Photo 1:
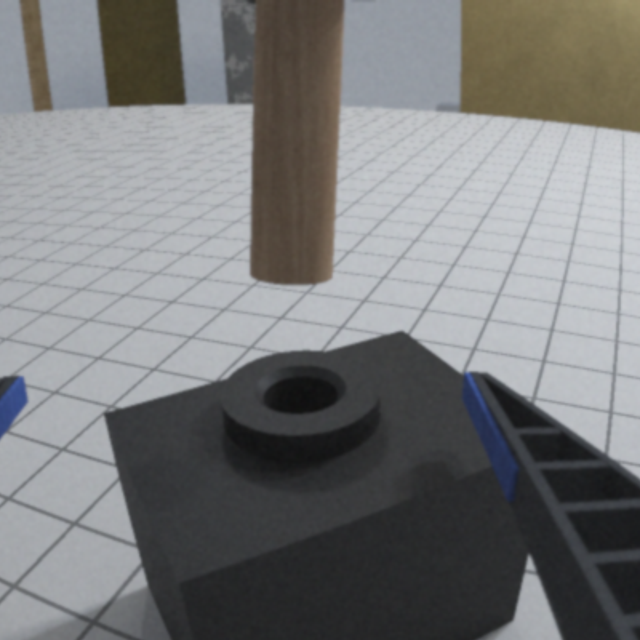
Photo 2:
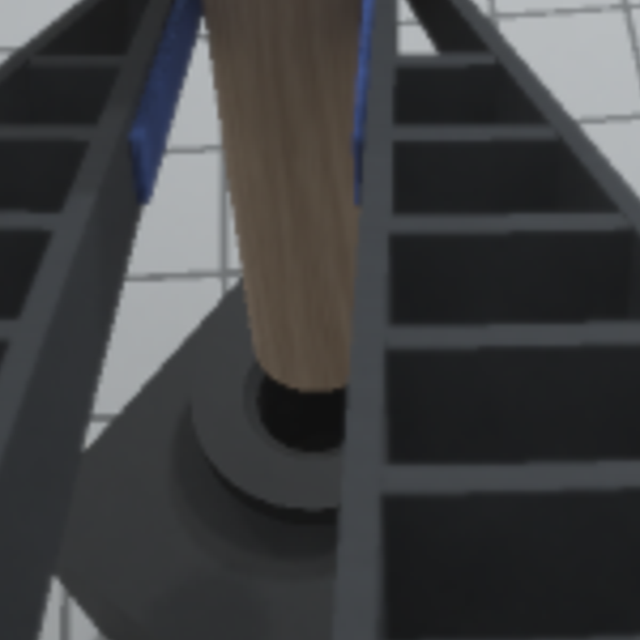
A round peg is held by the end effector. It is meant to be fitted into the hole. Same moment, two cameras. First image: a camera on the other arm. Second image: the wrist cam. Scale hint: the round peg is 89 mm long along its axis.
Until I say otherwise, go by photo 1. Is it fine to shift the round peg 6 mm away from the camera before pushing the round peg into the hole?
No. Swing the round peg's back end 5° left and 8° toward the camera, pivoting on its tip. Then make that move, and slide it straight in.
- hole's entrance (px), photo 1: (300, 388)
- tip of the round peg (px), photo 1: (291, 274)
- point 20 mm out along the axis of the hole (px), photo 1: (294, 298)
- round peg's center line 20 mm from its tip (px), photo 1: (294, 161)
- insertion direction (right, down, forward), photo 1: [0.04, 0.85, 0.52]
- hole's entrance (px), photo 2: (313, 394)
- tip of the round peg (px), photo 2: (317, 337)
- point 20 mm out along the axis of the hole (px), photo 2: (301, 326)
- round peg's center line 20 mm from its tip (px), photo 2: (306, 224)
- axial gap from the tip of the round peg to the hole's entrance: 27 mm
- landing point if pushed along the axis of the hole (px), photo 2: (332, 430)
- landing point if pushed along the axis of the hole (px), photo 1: (299, 404)
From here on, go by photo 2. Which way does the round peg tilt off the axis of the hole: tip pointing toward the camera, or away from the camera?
toward
